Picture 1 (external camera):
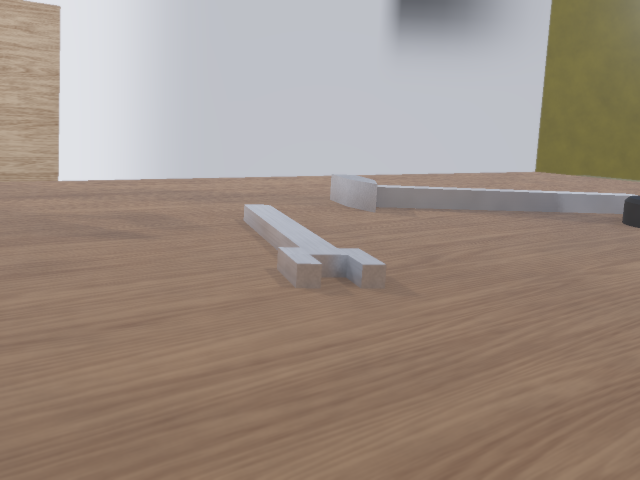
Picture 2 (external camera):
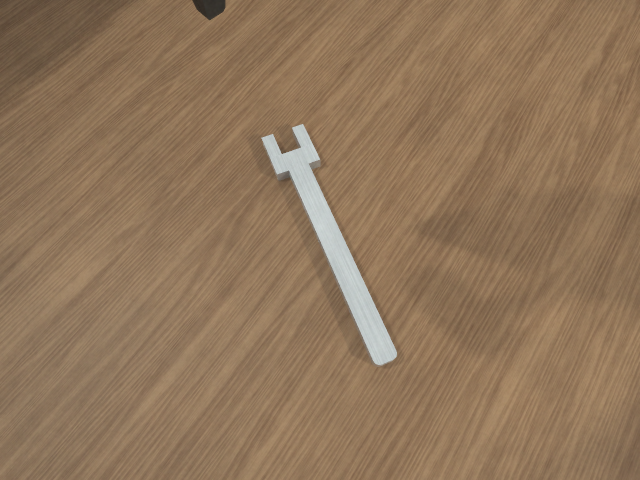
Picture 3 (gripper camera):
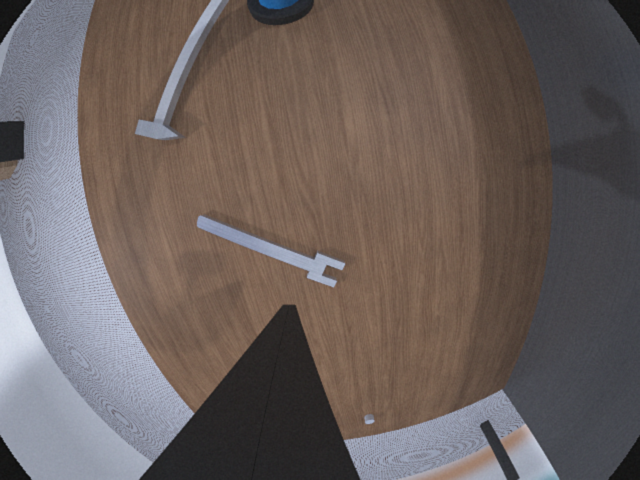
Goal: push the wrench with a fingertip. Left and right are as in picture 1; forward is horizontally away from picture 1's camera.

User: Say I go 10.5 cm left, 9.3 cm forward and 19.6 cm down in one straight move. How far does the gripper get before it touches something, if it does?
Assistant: About 21.5 cm
